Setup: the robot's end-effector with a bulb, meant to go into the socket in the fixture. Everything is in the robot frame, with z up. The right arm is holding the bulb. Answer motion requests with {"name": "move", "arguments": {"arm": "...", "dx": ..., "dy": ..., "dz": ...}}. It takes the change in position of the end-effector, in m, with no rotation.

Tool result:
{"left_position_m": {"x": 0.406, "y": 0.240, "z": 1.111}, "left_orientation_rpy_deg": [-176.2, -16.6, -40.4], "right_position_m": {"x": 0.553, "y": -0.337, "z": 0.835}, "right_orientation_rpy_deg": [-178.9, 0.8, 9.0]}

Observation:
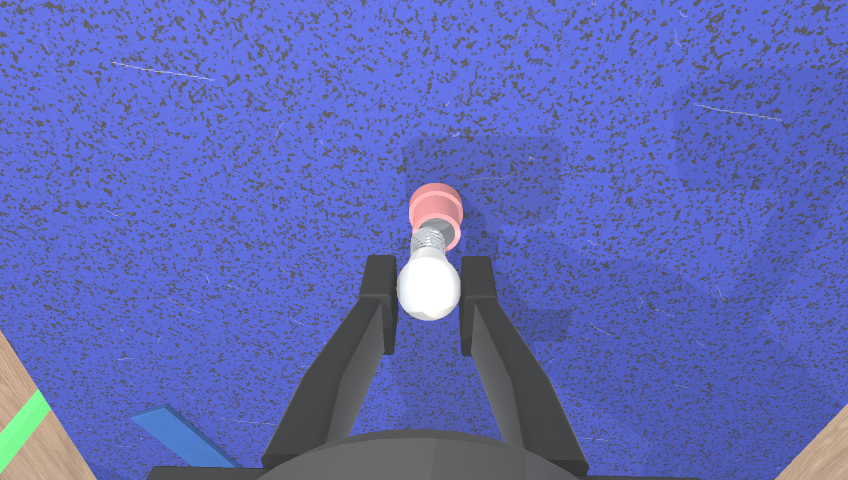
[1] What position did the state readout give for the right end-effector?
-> {"x": 0.553, "y": -0.337, "z": 0.835}
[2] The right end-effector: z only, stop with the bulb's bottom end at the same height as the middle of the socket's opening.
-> {"name": "move", "arguments": {"arm": "right", "dx": 0.000, "dy": 0.000, "dz": -0.003}}
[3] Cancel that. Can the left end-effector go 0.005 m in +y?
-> {"name": "move", "arguments": {"arm": "left", "dx": 0.000, "dy": 0.005, "dz": 0.000}}
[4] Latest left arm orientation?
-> [-176.2, -16.6, -40.4]
